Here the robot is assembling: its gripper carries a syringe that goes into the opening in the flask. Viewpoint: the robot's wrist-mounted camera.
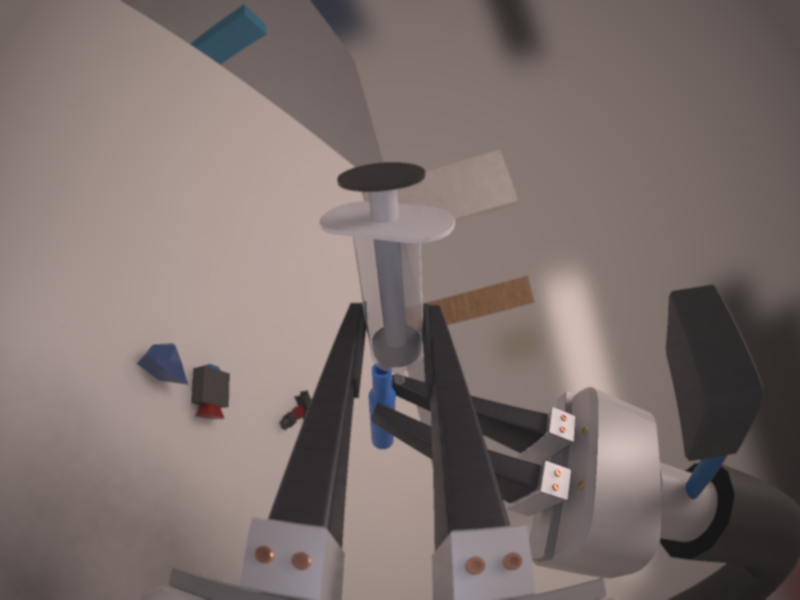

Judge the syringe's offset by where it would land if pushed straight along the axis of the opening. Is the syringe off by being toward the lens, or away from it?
Toward the lens, 7.7 mm.
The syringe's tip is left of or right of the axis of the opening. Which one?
Right
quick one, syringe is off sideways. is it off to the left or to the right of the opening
to the right
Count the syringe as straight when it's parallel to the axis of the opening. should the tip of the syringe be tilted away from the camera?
yes
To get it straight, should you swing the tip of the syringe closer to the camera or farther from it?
farther
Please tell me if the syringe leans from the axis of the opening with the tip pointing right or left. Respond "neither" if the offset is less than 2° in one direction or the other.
Right
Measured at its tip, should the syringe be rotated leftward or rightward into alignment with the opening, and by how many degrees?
Leftward, 5°
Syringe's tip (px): (399, 380)
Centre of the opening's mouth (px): (381, 369)
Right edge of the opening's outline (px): (389, 369)
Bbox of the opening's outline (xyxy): [374, 363, 389, 375]
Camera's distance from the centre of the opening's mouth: 16.8 cm
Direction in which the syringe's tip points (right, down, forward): [0.06, 0.80, 0.60]
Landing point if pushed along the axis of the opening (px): (399, 382)
